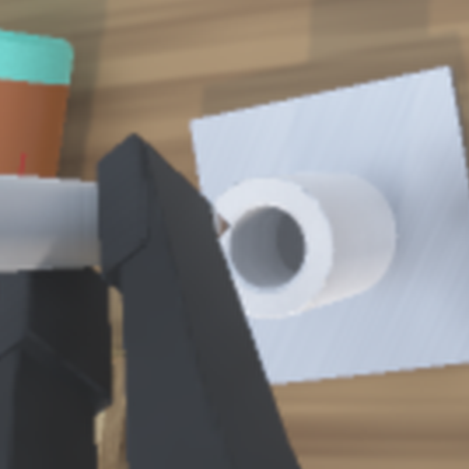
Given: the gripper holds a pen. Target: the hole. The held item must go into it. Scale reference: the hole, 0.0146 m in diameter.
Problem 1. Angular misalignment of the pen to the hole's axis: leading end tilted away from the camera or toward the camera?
away
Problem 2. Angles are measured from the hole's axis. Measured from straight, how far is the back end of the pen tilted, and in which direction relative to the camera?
4.7°, toward the camera
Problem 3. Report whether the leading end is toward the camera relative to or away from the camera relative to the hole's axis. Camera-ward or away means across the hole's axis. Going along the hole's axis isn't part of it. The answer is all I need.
away
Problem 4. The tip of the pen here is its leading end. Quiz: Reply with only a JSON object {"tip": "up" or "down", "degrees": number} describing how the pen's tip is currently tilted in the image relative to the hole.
{"tip": "down", "degrees": 2.6}
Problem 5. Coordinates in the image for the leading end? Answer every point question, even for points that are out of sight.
[227, 225]
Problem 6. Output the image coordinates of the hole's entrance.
[264, 247]
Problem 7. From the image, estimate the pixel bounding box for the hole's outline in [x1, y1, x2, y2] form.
[226, 205, 303, 289]
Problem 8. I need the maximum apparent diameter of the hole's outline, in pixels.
84
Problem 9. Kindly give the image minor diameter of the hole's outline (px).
77
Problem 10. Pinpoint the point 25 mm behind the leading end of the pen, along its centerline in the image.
[168, 225]
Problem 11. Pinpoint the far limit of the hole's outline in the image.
[227, 253]
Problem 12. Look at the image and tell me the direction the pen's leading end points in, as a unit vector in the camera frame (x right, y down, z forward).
[0.46, 0.04, 0.89]
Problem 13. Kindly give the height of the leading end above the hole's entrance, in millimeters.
9
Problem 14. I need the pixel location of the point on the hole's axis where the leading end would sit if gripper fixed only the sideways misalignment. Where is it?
[244, 251]
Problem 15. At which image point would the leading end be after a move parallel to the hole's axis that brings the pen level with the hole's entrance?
[248, 223]
